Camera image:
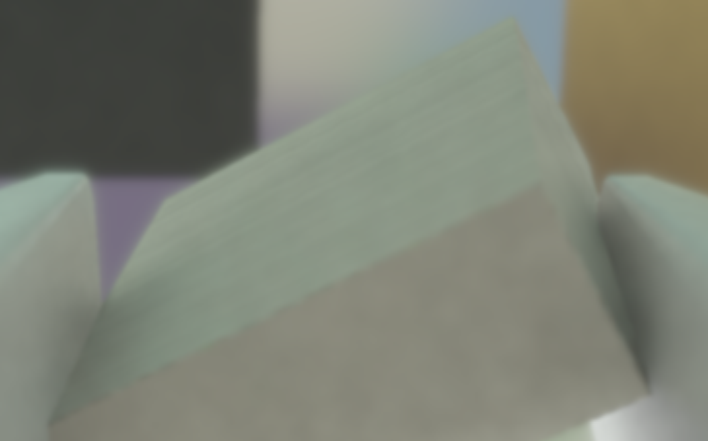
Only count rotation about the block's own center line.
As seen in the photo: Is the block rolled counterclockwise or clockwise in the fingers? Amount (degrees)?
counterclockwise, 29°

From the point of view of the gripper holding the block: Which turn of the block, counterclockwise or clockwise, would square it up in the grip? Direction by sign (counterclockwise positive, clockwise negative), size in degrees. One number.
-29

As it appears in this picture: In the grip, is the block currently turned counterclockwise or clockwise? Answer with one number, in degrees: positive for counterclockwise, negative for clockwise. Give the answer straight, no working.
+29

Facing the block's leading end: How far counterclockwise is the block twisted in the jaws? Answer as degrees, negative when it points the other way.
-29
